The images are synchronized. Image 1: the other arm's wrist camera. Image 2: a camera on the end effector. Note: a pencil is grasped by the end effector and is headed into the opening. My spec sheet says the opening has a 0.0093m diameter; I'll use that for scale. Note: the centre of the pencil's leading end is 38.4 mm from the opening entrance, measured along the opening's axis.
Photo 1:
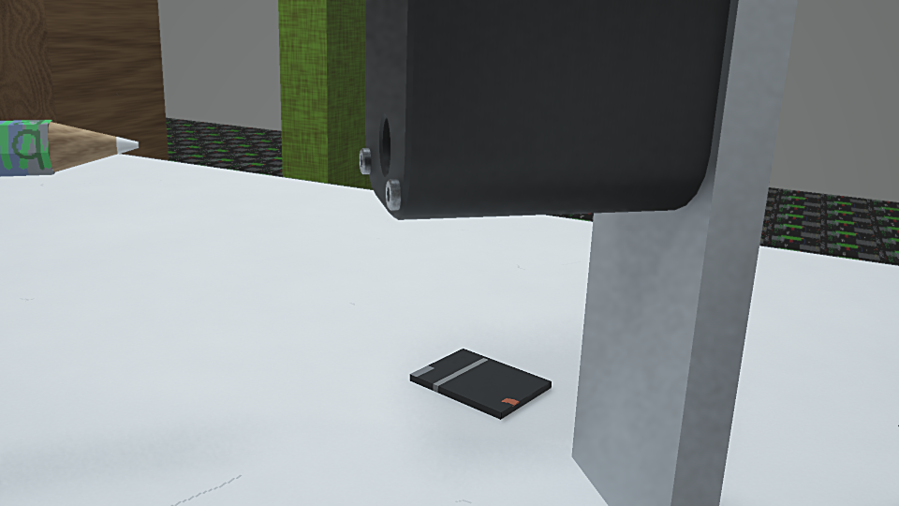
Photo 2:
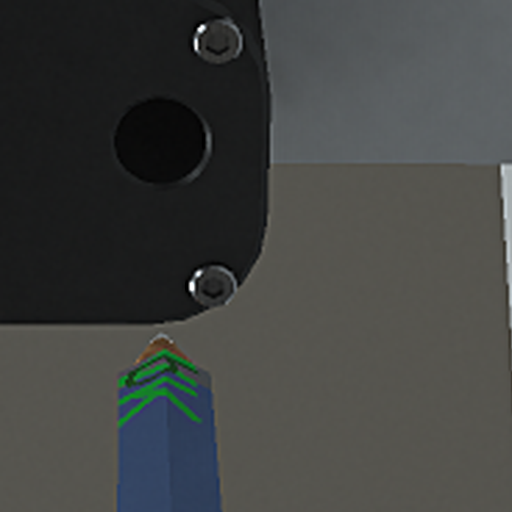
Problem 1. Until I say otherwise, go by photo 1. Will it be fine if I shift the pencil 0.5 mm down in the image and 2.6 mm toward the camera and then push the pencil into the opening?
Not yet. Swing the pencil's rear end 3 degrees away from the camera, pivoting on its leading end. Then make that move, and slide it straight in.
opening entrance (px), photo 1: (384, 145)
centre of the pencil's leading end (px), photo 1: (138, 144)
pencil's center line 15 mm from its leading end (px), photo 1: (31, 147)
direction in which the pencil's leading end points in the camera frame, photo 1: [0.95, -0.06, 0.30]
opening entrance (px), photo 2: (160, 143)
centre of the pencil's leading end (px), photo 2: (161, 337)
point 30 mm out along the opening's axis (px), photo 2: (162, 269)
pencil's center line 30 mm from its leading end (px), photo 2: (167, 499)
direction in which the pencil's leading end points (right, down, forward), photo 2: [0.00, -0.40, 0.91]
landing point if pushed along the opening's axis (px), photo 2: (159, 167)
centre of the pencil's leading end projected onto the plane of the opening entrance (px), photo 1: (381, 142)
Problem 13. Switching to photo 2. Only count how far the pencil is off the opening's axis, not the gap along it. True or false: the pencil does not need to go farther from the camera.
True
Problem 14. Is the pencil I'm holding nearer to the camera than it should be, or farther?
It's farther than it should be.
